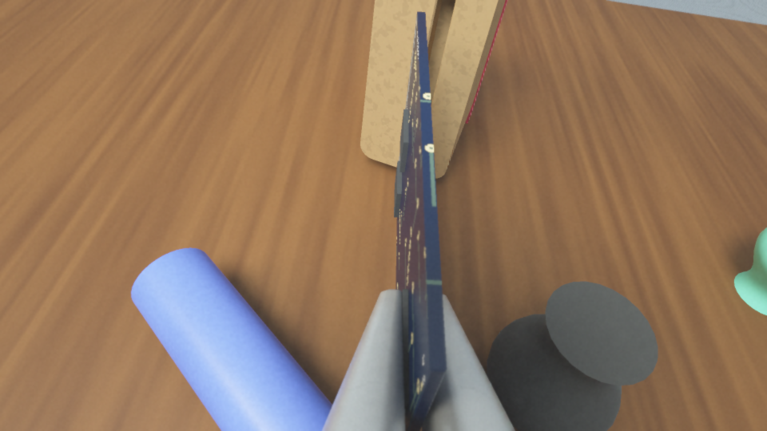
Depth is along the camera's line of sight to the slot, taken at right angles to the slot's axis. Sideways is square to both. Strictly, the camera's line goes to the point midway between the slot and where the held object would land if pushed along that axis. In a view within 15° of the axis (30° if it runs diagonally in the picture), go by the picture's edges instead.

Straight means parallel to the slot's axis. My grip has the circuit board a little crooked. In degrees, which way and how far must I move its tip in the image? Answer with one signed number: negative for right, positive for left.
-17°

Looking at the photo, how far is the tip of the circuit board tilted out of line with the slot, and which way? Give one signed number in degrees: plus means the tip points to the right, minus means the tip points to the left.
-17°

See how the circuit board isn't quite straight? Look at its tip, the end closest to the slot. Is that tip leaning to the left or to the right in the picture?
Left

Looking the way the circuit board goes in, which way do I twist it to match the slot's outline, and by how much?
Clockwise, 3°

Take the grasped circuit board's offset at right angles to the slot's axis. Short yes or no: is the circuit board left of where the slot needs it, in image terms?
Yes

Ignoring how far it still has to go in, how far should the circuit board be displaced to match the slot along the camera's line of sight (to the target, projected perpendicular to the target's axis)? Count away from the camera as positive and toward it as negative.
-2.5 mm
